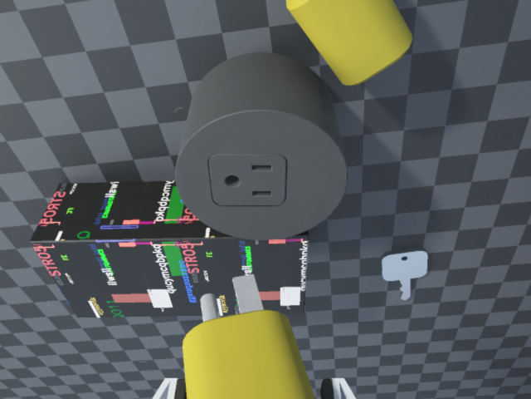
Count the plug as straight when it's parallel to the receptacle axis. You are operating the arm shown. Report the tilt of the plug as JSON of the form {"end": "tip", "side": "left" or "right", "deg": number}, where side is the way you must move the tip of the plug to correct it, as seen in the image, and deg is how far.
{"end": "tip", "side": "right", "deg": 12}

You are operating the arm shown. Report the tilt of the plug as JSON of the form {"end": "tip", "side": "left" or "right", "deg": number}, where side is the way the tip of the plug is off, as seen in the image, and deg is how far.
{"end": "tip", "side": "left", "deg": 12}

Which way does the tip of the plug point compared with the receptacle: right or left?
Left

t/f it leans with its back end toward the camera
true

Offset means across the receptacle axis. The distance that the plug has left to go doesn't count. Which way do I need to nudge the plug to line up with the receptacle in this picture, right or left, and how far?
Right, 4.7 mm

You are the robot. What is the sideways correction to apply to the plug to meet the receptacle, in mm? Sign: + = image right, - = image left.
+4.7 mm

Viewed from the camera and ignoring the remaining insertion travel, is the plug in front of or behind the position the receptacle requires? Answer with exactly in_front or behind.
behind

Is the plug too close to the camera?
No.
